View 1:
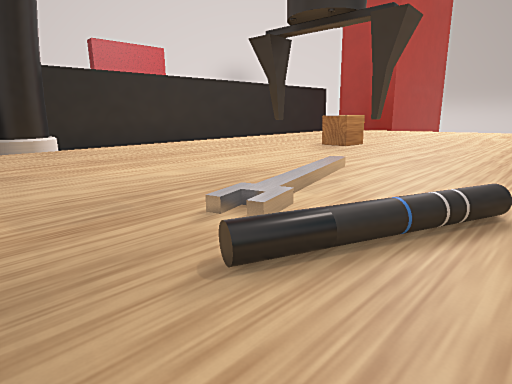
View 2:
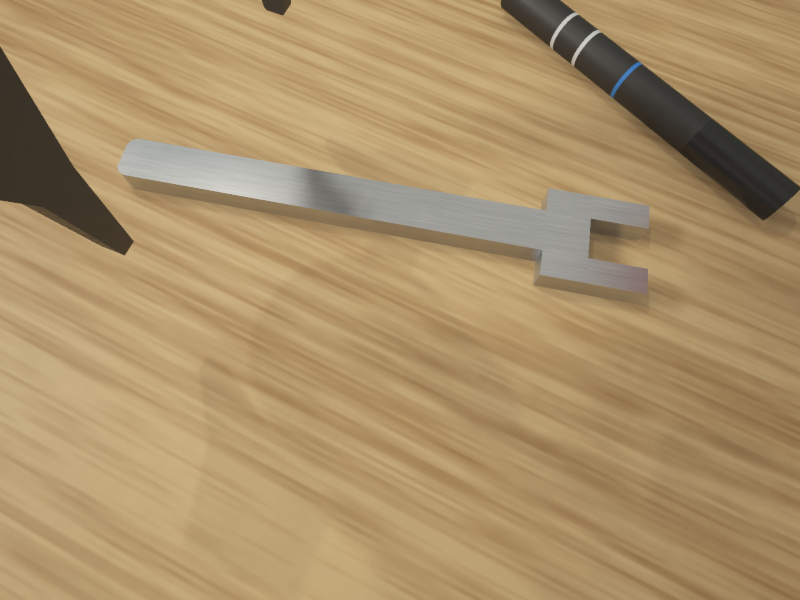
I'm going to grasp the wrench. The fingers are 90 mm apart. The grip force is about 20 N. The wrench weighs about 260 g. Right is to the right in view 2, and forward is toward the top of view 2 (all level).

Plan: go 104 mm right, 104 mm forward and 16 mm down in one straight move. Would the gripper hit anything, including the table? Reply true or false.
false
